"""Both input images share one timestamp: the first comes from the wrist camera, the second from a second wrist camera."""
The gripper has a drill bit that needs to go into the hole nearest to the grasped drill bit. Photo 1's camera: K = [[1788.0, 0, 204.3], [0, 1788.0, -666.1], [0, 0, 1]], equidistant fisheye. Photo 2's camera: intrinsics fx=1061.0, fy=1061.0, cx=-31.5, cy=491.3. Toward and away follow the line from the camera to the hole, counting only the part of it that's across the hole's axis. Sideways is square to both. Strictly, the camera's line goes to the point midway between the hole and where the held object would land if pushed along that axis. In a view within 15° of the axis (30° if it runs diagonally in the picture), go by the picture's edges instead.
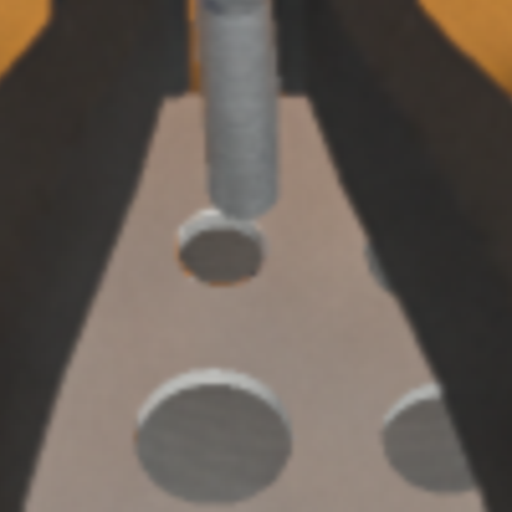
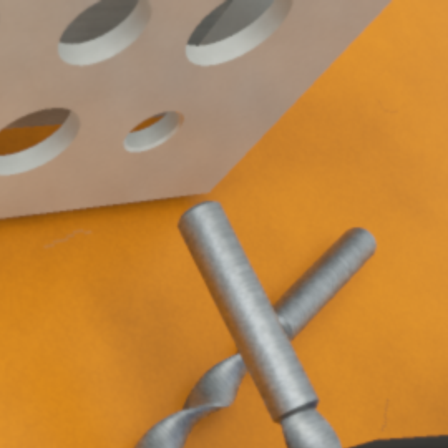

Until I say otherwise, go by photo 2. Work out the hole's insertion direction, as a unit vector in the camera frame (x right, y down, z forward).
[-0.35, -0.91, 0.22]
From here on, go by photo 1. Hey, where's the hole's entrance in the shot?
(221, 246)
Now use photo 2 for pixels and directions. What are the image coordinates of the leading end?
(196, 211)
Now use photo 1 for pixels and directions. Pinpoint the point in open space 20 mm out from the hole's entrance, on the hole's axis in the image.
(222, 144)
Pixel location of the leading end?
(244, 193)
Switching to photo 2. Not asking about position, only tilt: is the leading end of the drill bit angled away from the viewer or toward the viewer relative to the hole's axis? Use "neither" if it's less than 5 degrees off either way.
neither
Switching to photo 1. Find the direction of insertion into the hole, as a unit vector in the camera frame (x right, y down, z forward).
[0.00, 0.86, 0.50]
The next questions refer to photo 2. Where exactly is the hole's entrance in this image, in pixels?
(153, 132)
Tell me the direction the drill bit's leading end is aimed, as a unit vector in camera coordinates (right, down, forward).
[-0.38, -0.90, 0.20]
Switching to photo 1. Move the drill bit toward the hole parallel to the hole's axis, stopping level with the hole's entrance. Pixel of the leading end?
(241, 275)
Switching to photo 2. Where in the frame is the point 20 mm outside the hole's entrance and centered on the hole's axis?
(204, 243)
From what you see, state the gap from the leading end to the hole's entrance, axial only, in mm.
16.5 mm
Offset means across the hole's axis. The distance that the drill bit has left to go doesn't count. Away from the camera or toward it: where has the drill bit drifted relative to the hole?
Toward it
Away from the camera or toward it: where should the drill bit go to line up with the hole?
Away from it
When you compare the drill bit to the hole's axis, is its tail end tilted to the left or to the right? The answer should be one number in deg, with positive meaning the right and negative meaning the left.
+2
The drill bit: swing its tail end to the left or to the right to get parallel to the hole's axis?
Left
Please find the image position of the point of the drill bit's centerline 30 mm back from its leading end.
(286, 390)
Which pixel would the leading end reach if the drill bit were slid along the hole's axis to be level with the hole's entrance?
(154, 118)
